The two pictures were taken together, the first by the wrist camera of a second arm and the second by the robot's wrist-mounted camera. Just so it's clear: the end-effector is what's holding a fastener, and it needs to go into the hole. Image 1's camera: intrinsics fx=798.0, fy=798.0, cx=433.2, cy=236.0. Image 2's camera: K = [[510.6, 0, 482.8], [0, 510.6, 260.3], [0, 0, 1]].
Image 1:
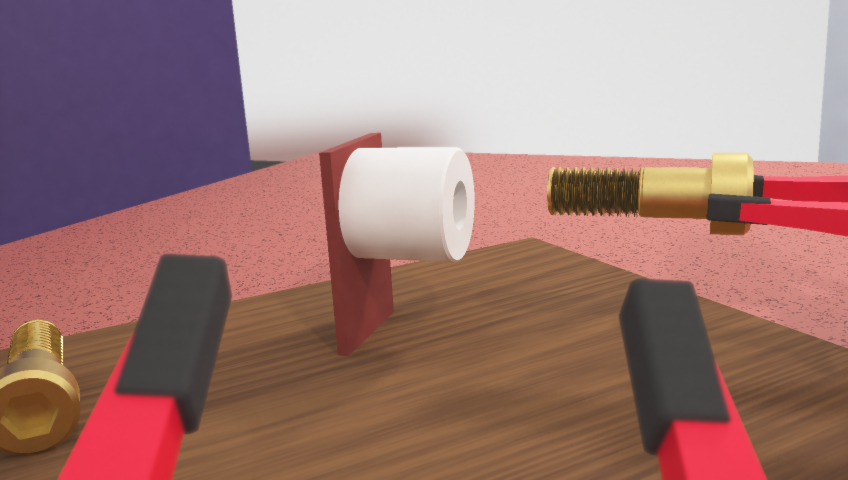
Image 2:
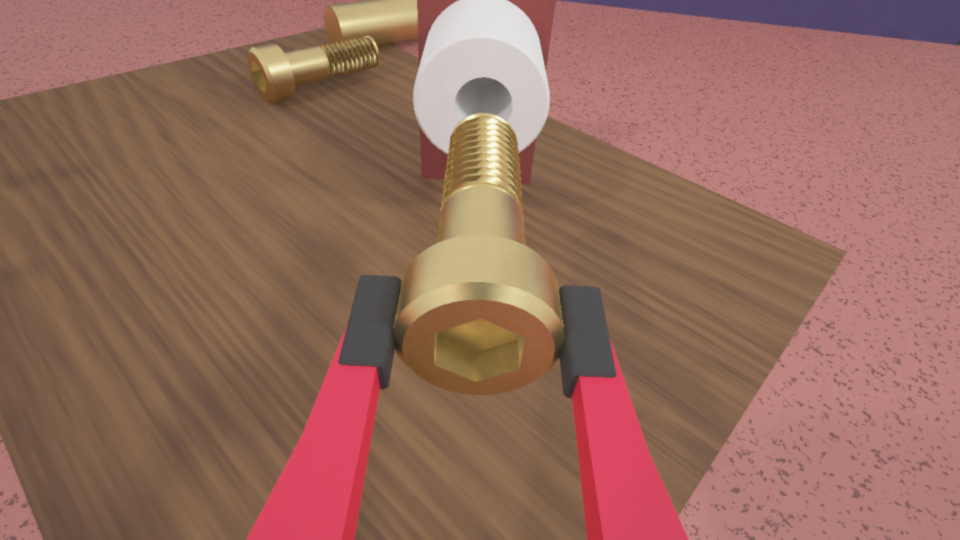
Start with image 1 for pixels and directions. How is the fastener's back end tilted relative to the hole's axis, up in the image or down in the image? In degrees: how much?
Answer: 0°
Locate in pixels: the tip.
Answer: (551, 191)
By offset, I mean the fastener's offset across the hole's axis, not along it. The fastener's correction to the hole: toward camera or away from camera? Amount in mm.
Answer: Away from camera, 1.5 mm.
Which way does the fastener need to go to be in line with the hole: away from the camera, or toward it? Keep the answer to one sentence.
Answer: It needs to go away from the camera.
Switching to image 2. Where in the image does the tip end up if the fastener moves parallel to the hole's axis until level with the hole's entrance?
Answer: (484, 87)
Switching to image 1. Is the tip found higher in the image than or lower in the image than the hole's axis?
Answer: higher
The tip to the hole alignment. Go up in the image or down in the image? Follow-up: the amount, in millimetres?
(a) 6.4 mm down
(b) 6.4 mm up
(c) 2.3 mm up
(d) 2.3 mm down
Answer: a
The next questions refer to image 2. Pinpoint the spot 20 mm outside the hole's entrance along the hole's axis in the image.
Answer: (482, 133)
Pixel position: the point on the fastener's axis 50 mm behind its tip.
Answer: (480, 259)
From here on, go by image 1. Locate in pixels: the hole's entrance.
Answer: (460, 205)
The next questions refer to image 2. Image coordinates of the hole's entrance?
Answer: (483, 105)
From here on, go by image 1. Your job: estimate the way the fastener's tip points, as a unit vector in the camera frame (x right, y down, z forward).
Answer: [-0.95, -0.03, 0.32]
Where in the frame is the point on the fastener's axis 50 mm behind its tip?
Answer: (681, 193)
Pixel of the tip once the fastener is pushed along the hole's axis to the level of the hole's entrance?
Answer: (459, 189)
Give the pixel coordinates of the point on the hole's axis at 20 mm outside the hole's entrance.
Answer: (506, 206)
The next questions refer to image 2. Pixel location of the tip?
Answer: (483, 143)
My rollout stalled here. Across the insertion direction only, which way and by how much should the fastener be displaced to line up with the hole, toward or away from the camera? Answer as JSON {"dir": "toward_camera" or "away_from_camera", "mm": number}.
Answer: {"dir": "away_from_camera", "mm": 6.6}
